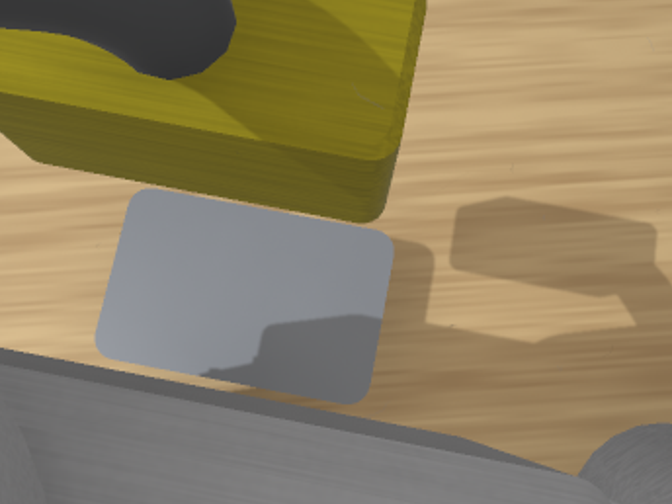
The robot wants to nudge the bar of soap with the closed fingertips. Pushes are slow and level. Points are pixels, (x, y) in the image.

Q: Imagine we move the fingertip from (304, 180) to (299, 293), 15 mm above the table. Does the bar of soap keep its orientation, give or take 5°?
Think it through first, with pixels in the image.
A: In the image, it goes mostly down.
The center of mass is at (252, 300).
The push's line passes right of the center of mass.
Pushing down, right of the center of mass, turns it clockwise.
Answer: No.
